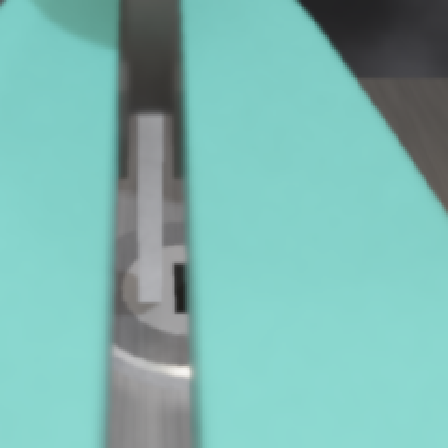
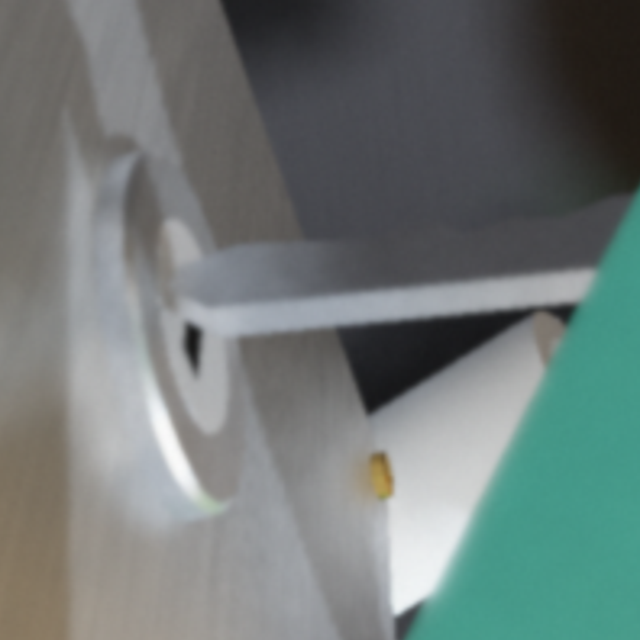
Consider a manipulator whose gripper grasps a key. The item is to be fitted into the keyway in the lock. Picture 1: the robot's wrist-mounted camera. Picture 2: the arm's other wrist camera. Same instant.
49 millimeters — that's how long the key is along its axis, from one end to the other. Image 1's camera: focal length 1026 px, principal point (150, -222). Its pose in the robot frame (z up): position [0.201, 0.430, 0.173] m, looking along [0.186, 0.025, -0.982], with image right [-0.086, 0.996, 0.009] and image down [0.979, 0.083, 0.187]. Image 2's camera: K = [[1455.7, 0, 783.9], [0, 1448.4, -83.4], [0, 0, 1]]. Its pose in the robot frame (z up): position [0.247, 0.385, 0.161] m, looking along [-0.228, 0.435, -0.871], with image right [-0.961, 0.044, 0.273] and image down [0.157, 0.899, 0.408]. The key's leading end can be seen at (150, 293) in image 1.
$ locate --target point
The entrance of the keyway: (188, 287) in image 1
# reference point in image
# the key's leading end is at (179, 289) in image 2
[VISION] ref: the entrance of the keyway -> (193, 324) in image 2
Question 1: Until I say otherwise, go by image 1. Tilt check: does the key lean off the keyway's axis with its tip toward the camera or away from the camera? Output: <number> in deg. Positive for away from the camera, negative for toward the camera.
16
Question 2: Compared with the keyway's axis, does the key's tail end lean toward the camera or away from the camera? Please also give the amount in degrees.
toward, 16 degrees
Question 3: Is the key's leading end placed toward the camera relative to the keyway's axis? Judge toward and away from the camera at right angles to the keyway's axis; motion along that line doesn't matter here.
yes
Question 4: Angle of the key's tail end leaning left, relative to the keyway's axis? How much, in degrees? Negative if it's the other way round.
0
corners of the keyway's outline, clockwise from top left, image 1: (172, 262), (201, 262), (205, 313), (174, 313)
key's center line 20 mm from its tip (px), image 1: (150, 129)
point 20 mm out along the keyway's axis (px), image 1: (190, 85)
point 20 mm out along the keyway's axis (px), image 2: (541, 228)
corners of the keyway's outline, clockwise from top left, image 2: (191, 268), (205, 303), (196, 384), (181, 346)
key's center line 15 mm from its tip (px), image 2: (447, 262)
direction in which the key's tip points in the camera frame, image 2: [-0.99, 0.11, 0.06]
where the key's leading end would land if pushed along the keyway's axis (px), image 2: (172, 291)
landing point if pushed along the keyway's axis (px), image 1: (150, 297)
